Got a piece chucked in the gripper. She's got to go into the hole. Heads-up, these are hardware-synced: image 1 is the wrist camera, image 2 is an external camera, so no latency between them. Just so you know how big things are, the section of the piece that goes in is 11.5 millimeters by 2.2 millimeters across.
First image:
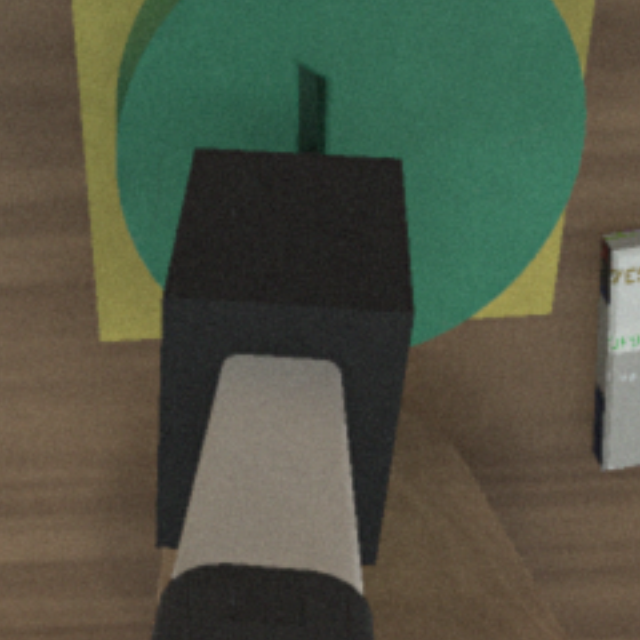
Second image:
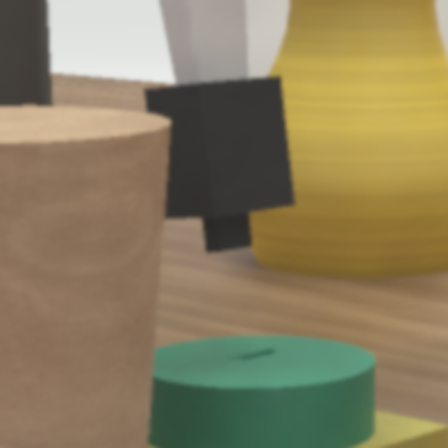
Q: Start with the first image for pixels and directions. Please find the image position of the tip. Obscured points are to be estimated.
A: (289, 234)
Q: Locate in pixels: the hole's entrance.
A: (312, 128)
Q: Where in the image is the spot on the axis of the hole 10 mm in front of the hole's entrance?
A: (325, 170)
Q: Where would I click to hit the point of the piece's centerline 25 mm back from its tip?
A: (278, 389)
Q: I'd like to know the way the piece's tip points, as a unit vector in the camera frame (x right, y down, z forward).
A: [0.14, -0.61, 0.78]
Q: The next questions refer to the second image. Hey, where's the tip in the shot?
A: (232, 249)
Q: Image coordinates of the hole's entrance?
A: (255, 354)
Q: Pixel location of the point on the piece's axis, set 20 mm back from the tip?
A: (219, 143)
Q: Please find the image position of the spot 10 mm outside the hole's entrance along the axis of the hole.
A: (254, 303)
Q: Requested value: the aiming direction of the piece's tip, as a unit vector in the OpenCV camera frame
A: [0.10, 0.97, 0.21]
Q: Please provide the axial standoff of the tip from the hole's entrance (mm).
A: 20.0
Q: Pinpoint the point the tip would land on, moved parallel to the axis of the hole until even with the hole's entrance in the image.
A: (234, 352)
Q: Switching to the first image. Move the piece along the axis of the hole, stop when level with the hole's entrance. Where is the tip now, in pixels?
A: (267, 144)
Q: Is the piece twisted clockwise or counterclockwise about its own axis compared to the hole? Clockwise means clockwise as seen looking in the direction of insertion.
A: clockwise
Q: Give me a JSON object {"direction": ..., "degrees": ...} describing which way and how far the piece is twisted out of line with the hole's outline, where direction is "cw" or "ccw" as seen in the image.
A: {"direction": "cw", "degrees": 4}
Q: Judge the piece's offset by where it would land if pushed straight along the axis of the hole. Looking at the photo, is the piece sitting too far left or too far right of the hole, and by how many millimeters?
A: Too far left, 4.4 mm
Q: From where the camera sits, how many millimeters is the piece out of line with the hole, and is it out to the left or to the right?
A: 4.4 mm, to the left
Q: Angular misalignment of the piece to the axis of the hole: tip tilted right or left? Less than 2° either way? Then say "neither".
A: right
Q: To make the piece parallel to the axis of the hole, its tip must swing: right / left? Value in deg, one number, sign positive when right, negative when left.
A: -7
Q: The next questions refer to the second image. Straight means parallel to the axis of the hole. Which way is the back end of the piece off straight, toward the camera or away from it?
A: Away from the camera, by 6°.
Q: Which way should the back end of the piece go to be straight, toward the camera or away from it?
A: Toward the camera, by 6°.
